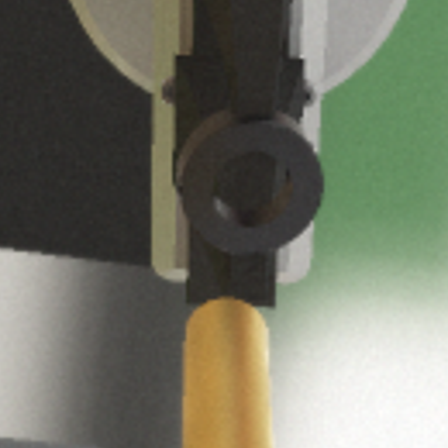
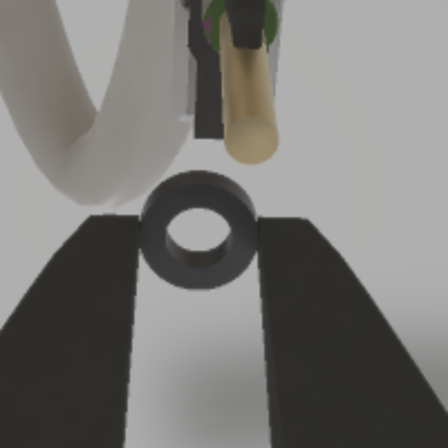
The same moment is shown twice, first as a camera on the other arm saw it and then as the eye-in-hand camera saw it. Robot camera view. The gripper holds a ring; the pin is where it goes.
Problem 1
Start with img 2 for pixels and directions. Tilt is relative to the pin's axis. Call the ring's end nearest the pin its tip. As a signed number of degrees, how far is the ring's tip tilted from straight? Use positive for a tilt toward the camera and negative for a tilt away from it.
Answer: -6°
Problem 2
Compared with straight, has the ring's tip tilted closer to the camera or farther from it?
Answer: Farther from the camera.
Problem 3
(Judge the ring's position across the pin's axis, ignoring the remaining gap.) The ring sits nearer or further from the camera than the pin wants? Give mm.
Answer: Further, 2.4 mm.
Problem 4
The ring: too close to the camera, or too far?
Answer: Too far
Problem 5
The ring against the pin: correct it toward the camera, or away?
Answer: toward the camera
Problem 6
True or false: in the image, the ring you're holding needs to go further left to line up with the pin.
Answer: False
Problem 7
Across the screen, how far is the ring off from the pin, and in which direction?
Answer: 9.1 mm to the left
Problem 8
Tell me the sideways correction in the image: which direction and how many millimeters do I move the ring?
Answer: Right, 9.1 mm
